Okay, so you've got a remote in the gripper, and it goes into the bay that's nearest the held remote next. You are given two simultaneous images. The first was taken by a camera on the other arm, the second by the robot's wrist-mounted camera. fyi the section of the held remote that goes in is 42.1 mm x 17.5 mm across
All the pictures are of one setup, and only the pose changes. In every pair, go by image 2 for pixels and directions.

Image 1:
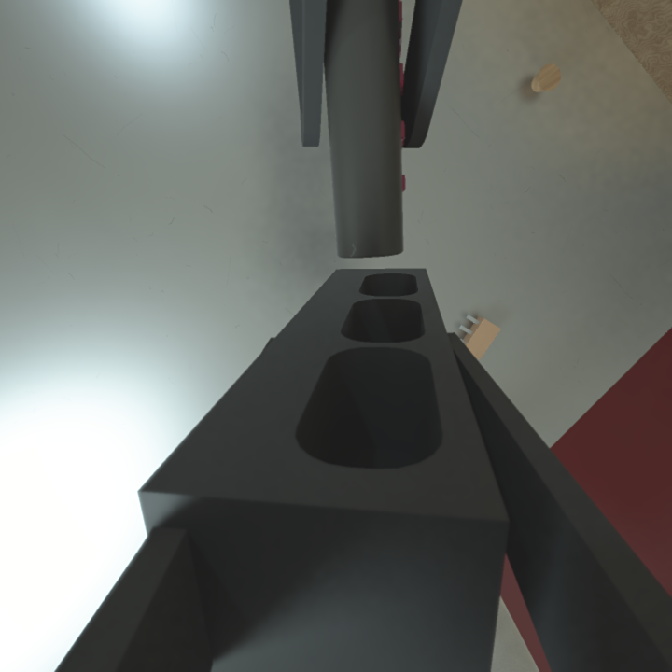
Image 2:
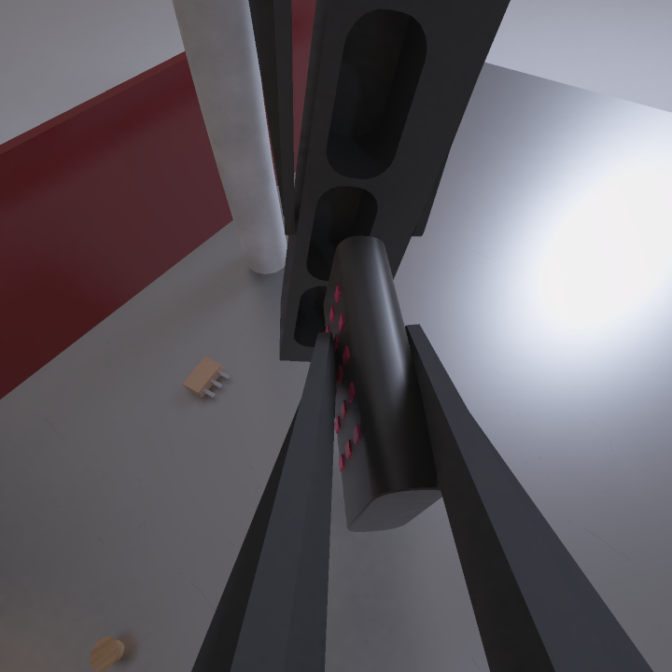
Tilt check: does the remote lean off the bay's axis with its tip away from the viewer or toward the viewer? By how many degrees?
toward, 1°
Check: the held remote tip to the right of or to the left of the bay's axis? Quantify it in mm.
right, 3.0 mm
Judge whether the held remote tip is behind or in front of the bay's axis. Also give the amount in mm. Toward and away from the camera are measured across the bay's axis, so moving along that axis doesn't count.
behind, 2.2 mm
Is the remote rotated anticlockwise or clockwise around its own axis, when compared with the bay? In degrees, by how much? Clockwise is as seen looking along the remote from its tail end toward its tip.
anticlockwise, 1°
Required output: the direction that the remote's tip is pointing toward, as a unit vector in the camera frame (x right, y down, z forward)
[-0.10, -0.81, 0.58]

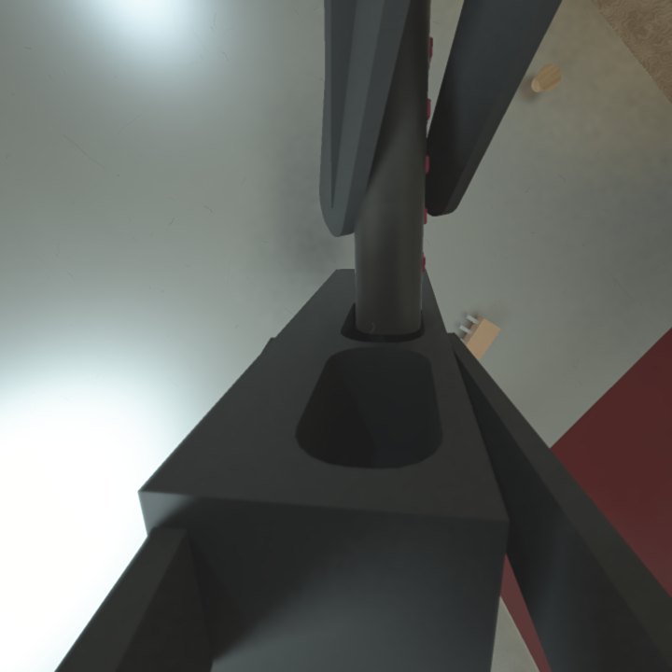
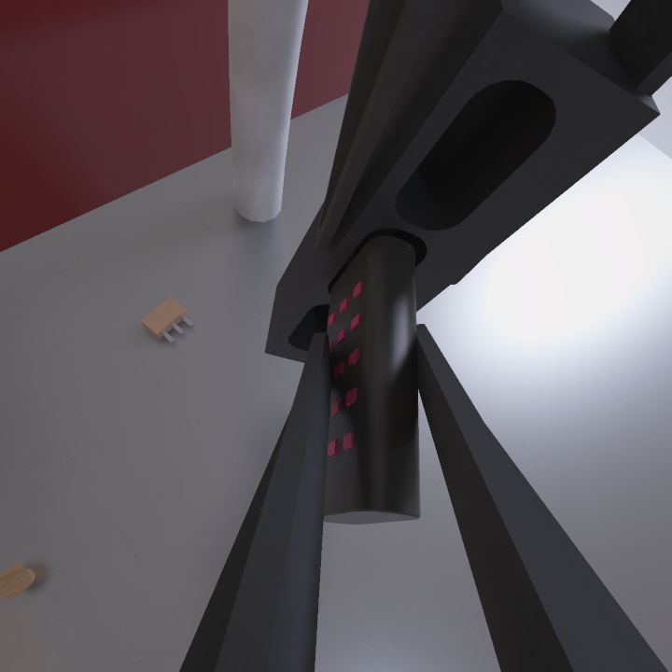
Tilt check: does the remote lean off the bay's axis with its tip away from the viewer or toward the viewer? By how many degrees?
0°
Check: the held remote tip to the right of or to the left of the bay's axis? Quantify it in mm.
left, 1.3 mm
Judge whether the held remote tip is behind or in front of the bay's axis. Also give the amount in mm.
in front, 0.7 mm
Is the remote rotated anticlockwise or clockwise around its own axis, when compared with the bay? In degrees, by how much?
0°
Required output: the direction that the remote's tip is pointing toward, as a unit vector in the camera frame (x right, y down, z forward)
[0.08, -0.87, 0.48]

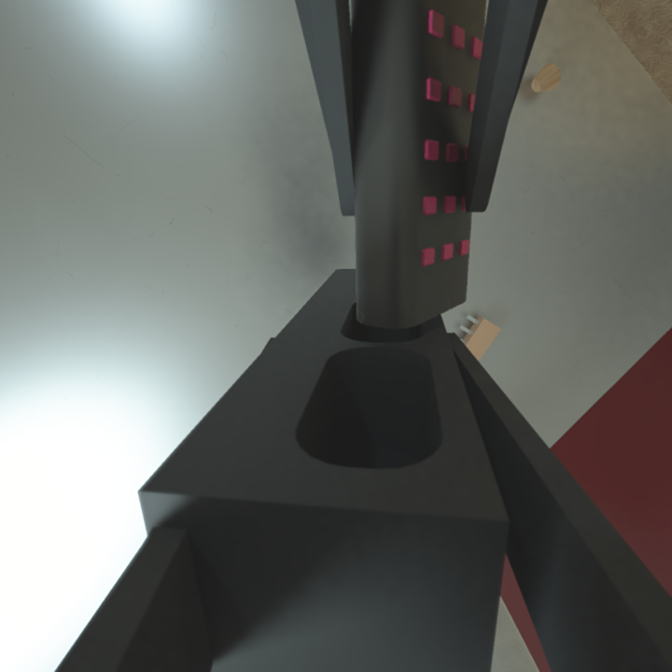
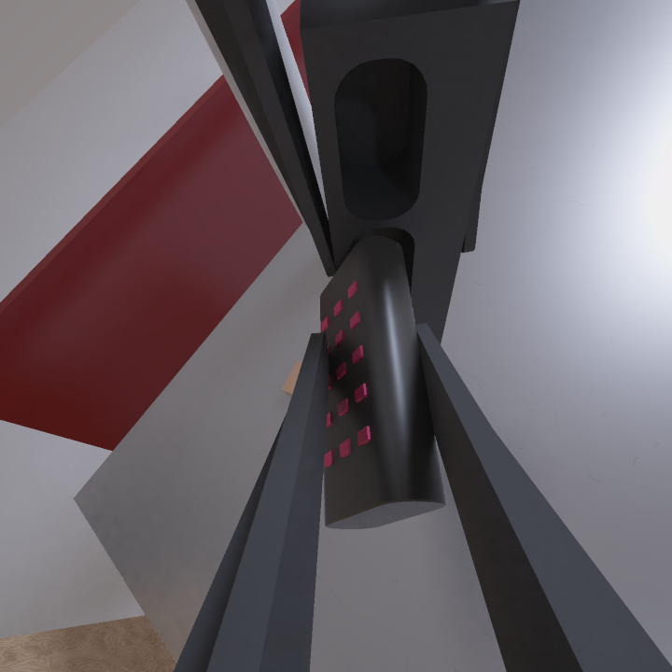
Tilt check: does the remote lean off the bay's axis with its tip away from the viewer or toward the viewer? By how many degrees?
0°
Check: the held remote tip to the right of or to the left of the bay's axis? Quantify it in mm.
left, 8.8 mm
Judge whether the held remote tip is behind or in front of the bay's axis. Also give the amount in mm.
in front, 5.0 mm
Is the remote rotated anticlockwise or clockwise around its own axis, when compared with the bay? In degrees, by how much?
clockwise, 32°
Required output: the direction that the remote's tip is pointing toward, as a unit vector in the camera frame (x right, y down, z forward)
[-0.04, -0.84, 0.54]

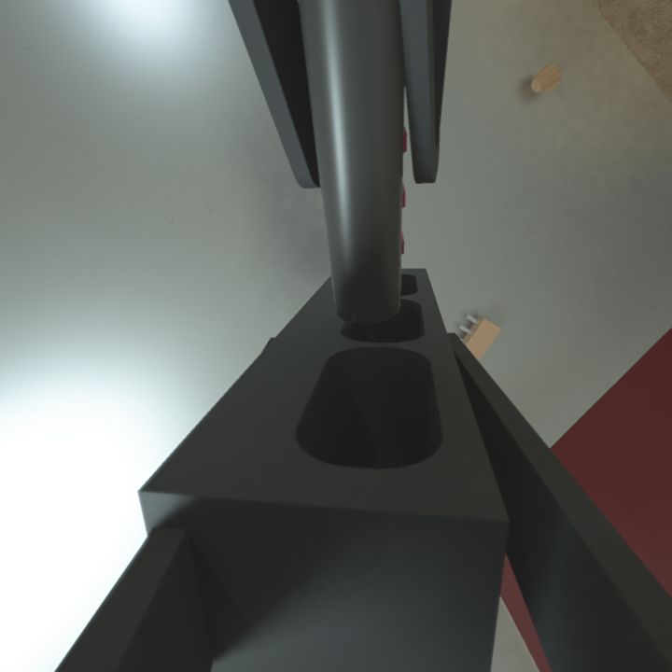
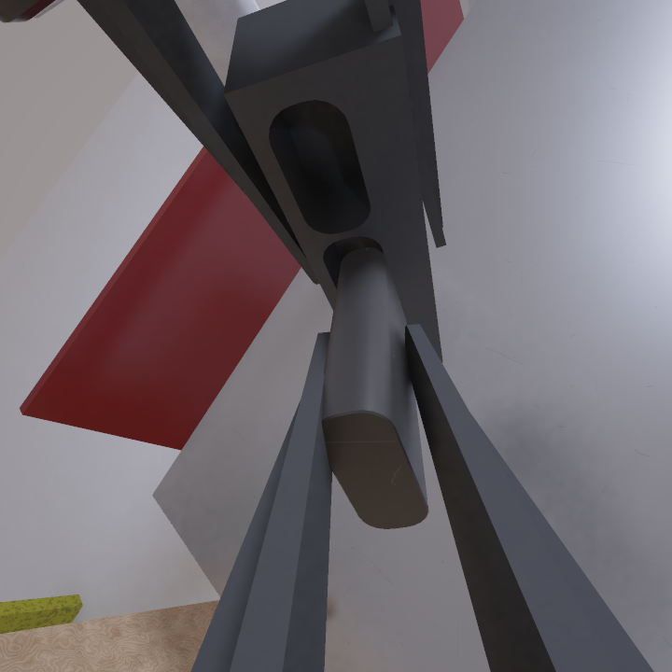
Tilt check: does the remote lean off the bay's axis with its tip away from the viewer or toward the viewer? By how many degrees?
away, 24°
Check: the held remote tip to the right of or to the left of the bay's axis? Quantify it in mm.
right, 4.8 mm
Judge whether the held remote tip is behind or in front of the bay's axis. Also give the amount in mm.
in front, 3.0 mm
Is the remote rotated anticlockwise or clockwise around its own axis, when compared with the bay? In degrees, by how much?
anticlockwise, 5°
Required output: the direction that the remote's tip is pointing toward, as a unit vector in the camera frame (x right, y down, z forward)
[0.08, -0.57, 0.82]
